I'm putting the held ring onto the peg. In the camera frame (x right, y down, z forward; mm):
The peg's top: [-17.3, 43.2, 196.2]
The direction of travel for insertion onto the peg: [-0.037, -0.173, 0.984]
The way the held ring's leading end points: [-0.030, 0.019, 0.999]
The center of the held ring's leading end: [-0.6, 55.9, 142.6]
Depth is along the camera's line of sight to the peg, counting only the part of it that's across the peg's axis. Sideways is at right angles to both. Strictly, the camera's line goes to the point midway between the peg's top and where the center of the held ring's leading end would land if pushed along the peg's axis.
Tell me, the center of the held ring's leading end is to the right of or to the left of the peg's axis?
Right

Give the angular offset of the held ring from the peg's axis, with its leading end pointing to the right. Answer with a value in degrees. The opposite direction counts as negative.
1

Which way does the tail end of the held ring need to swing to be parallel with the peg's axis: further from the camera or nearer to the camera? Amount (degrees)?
Further, 11°

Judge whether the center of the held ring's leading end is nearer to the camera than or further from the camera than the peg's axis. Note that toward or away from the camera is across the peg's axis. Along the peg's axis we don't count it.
Further
